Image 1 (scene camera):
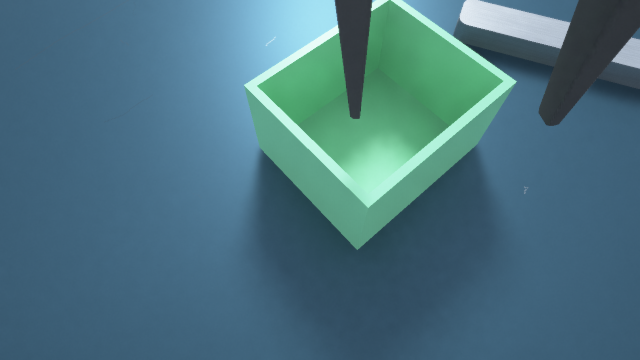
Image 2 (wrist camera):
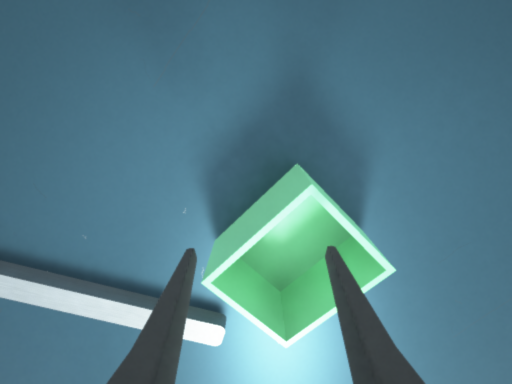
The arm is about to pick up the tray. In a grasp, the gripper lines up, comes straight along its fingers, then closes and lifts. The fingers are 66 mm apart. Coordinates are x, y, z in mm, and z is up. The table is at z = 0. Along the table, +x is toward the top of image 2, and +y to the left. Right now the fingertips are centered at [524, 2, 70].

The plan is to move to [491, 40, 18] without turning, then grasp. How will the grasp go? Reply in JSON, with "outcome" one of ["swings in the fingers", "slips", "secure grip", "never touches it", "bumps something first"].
{"outcome": "secure grip"}

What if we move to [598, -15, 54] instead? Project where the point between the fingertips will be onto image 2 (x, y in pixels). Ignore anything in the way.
[298, 96]

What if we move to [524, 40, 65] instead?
[189, 246]
